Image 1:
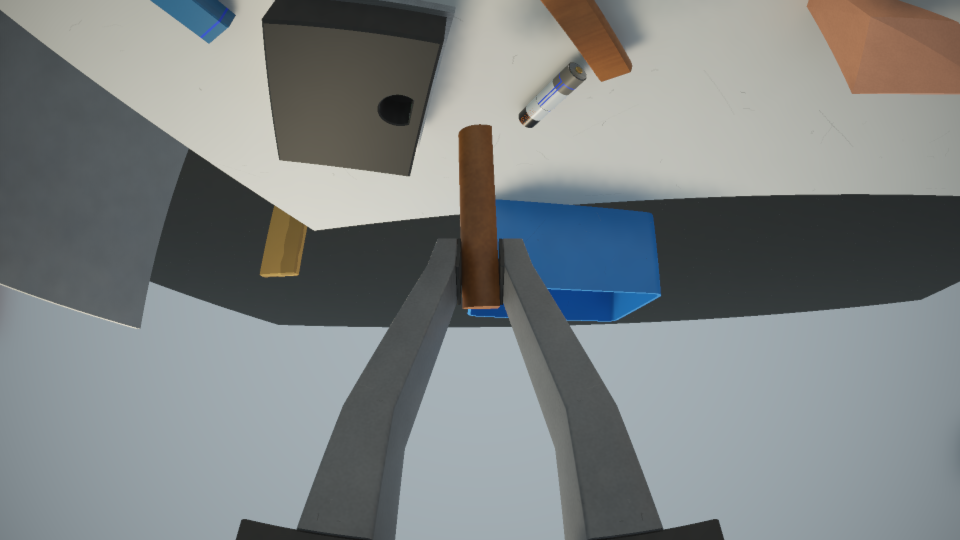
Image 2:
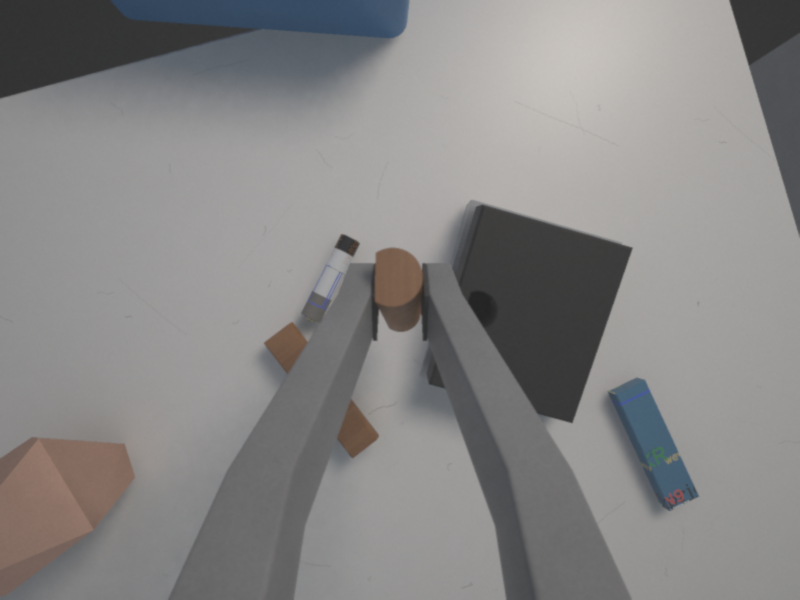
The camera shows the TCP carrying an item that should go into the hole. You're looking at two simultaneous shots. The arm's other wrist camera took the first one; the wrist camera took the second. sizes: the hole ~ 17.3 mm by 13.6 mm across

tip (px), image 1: [479, 134]
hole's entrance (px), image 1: [398, 110]
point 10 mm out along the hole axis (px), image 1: [395, 127]
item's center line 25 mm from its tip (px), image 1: [481, 192]
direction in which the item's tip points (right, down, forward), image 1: [-0.04, -0.99, 0.15]
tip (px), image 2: [400, 311]
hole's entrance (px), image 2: [477, 311]
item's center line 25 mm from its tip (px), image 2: [398, 302]
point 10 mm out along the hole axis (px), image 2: [480, 314]
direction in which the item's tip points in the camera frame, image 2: [0.04, 0.17, 0.99]
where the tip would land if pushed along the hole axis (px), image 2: [400, 307]
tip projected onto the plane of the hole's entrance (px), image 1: [479, 111]
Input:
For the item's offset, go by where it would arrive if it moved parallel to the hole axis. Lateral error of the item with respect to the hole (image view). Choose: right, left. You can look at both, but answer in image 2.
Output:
Left
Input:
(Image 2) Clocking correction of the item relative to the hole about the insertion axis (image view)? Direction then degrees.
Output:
CW 16 deg
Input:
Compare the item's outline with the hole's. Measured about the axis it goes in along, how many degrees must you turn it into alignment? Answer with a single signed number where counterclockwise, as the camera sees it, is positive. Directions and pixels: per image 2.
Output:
-16 degrees
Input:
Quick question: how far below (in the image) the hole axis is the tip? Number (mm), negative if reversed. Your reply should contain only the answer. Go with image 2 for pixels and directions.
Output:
-1.8
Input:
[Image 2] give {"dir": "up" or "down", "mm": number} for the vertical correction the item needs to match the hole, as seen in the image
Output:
{"dir": "down", "mm": 1.8}
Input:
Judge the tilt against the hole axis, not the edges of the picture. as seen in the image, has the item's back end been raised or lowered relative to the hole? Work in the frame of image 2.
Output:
it's been raised.
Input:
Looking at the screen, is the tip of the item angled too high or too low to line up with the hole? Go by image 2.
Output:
Too low
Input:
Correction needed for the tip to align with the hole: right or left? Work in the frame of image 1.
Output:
left
